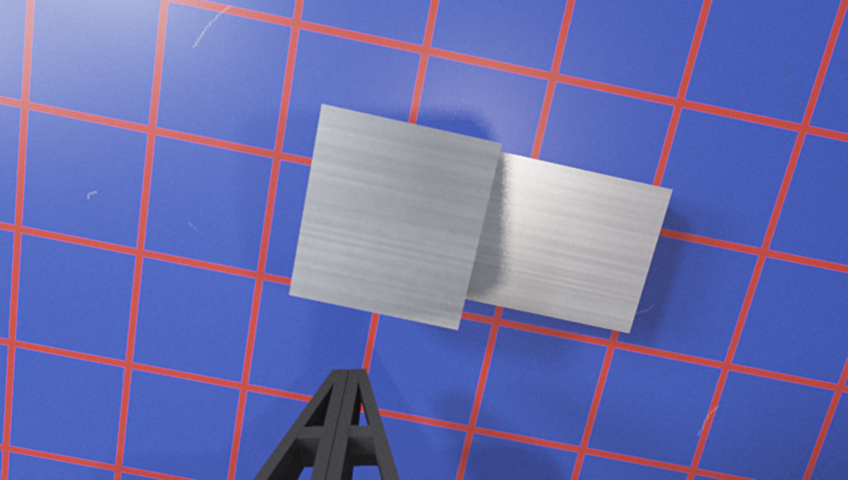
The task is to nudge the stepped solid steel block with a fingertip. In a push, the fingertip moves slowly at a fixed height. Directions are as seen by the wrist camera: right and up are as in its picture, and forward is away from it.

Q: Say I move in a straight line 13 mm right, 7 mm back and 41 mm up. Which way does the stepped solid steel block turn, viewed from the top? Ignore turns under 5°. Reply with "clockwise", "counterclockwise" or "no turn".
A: clockwise

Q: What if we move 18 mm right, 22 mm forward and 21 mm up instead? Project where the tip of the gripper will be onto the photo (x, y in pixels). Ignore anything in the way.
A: (423, 285)
